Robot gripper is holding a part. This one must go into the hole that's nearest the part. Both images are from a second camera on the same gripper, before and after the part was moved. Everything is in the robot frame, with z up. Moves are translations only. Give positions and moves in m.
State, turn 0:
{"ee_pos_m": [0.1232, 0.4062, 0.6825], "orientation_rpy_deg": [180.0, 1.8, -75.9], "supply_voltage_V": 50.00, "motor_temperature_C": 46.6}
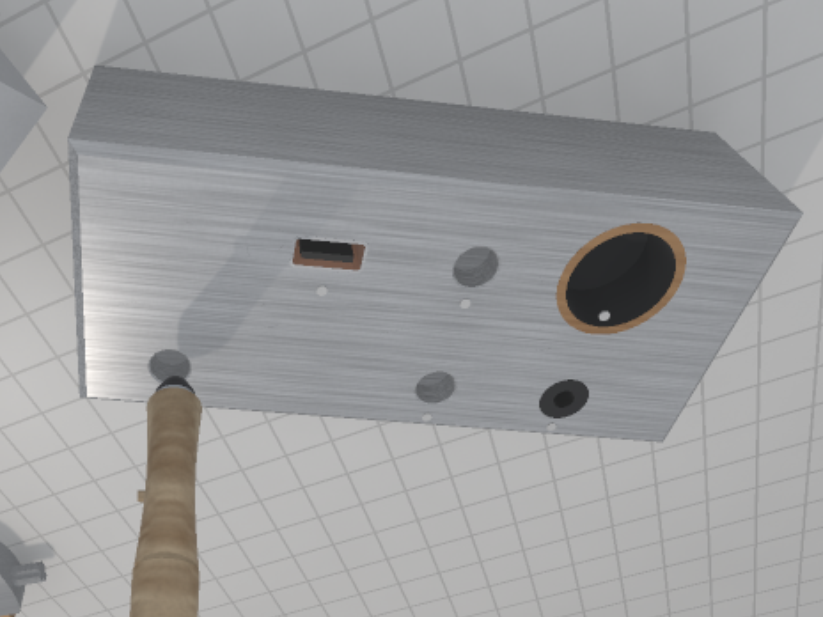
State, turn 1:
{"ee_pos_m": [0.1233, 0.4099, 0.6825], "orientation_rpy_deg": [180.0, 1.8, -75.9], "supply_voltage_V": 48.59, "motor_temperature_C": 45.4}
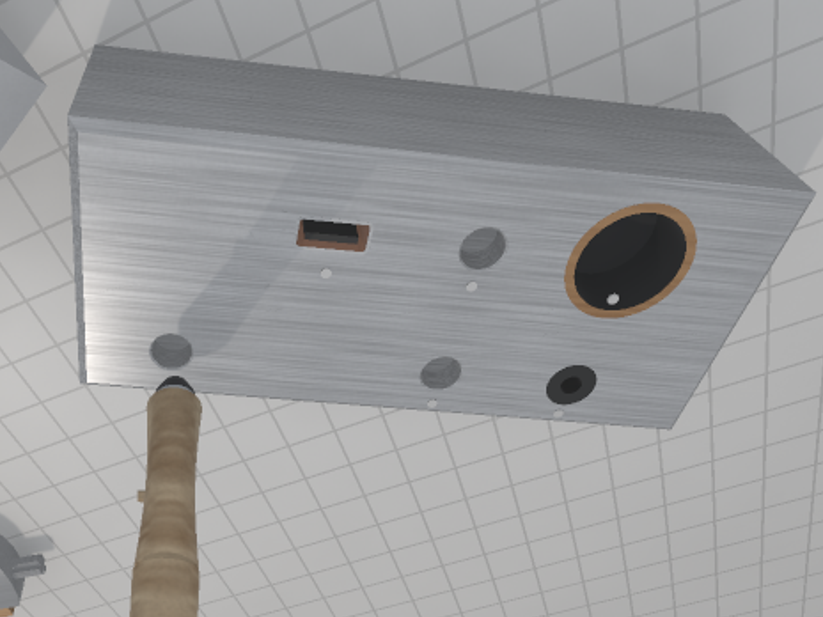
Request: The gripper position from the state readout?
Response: [0.1233, 0.4099, 0.6825]
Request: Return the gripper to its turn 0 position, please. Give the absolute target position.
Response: [0.1232, 0.4062, 0.6825]
